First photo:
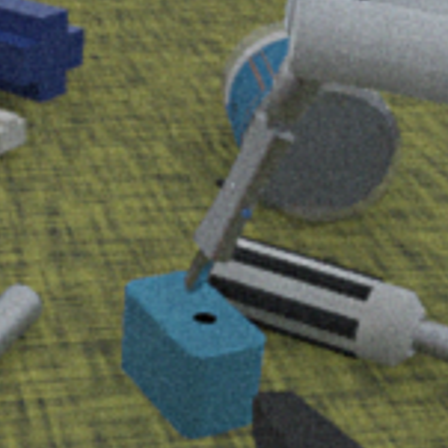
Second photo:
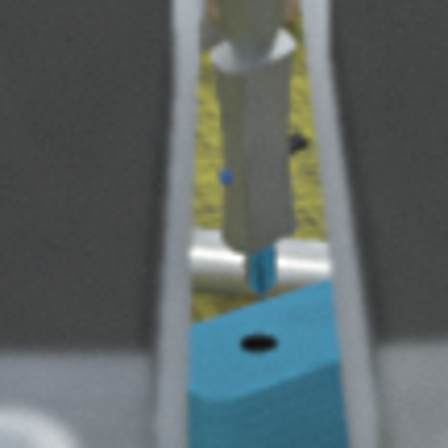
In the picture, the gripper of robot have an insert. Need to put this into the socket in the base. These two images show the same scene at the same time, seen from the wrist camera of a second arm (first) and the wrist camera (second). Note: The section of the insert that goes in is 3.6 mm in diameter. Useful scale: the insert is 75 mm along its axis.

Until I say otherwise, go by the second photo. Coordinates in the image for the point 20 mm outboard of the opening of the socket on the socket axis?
(252, 176)

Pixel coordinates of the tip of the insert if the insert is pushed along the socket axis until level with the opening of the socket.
(262, 328)

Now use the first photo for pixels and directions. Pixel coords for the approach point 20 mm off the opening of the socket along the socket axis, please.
(215, 216)

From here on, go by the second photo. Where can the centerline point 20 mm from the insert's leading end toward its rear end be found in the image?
(256, 157)

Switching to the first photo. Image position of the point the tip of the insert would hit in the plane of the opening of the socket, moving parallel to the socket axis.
(186, 314)

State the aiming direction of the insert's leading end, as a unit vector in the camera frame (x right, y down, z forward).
[-0.38, 0.72, 0.58]

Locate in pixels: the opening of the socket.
(205, 318)

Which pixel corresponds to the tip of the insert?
(188, 291)

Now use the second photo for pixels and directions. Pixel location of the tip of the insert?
(261, 289)

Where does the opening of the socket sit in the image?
(258, 343)

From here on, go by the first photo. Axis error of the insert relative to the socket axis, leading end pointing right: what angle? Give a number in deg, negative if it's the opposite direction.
-20

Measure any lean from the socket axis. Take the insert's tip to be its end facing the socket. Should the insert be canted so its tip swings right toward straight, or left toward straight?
Right

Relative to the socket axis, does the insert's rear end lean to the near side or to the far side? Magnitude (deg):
0 degrees

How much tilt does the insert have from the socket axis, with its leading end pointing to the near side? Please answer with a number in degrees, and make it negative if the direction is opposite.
0
